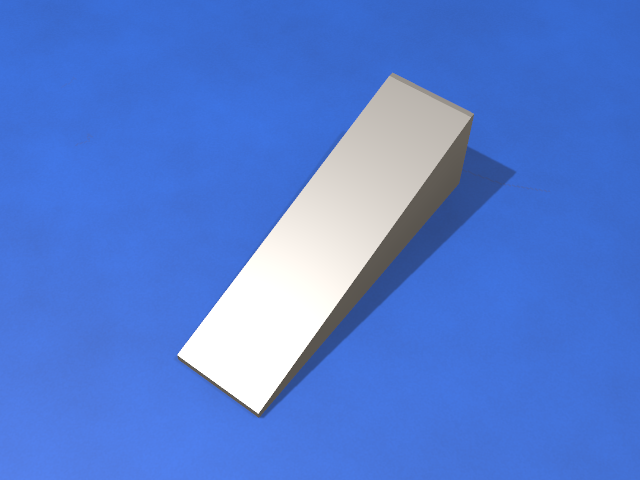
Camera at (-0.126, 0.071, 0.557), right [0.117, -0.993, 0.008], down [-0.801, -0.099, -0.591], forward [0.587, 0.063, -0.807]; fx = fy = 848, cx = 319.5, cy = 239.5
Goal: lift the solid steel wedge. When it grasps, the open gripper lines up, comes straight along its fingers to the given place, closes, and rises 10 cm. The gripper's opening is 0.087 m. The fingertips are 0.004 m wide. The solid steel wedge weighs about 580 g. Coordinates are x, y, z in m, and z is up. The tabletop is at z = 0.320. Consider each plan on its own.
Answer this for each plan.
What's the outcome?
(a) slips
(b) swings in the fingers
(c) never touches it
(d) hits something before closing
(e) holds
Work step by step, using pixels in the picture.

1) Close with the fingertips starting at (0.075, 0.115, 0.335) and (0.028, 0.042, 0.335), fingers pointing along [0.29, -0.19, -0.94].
Open fingertips: (260, 143) and (465, 275)
Their height above the table: 0.015 m
Way in: clear.
The fingers overlap it by 0.009 m from their tips.
Width at the pads: 0.032 m
Once gripped, the pads press on it head-on.
Weight: about 580 g
Center of mass: (358, 212)
The pads can hold that.
Answer: e

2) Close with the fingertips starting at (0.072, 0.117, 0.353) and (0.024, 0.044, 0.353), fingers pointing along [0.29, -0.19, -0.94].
Open fingertips: (250, 114) and (466, 251)
Their height above the table: 0.033 m
Way in: clear.
Between the pads: nothing. They close 0.009 m short of it.
Answer: c

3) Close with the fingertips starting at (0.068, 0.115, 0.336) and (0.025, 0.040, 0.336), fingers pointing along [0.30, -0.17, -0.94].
Open fingertips: (255, 157) and (470, 283)
Their height above the table: 0.016 m
Way in: clear.
The fingers overlap it by 0.007 m from their tips.
Width at the pads: 0.032 m
Once gripped, the pads press on it head-on.
Weight: about 580 g
Center of mass: (358, 212)
The pads can hold that.
Answer: e

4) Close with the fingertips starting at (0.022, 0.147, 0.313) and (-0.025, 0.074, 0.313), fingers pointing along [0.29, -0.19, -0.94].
Open fingertips: (144, 293) and (344, 449)
Their height above the table: -0.007 m
Way in: a finger hits the table at (336, 451).
Answer: d

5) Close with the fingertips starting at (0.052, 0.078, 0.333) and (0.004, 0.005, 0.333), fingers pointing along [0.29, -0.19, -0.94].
Open fingertips: (356, 209) and (584, 357)
Their height above the table: 0.013 m
Way in: a finger hits the solid steel wedge at (342, 198).
Answer: d

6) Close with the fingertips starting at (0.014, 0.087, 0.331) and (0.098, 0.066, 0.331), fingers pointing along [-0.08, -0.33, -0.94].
Open fingertips: (318, 305) and (401, 118)
Their height above the table: 0.011 m
Way in: a finger hits the solid steel wedge at (310, 299).
Answer: d

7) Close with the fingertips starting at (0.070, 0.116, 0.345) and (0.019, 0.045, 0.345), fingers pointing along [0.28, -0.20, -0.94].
Open fingertips: (253, 135) and (458, 280)
Their height above the table: 0.025 m
Way in: clear.
Between the pads: nothing. They close 0.002 m short of it.
Answer: c
